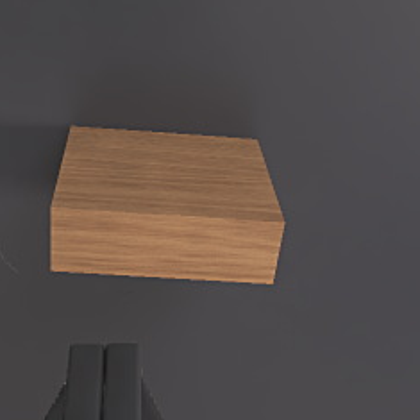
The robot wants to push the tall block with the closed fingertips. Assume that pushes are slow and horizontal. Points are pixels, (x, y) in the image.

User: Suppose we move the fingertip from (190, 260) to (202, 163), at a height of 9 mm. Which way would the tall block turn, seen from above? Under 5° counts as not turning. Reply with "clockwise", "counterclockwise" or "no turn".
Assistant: counterclockwise
